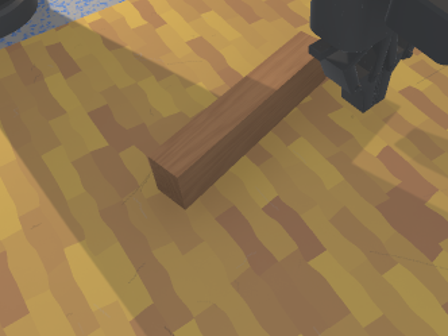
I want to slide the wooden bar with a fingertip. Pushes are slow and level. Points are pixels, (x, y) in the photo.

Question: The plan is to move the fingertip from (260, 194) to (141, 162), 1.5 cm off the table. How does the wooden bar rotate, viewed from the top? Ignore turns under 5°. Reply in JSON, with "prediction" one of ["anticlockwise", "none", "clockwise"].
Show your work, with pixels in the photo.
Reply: In the photo, it goes mostly left.
The center of mass is at (248, 112).
The push's line passes below the center of mass.
Pushing left, below the center of mass, turns it clockwise.
Answer: {"prediction": "clockwise"}
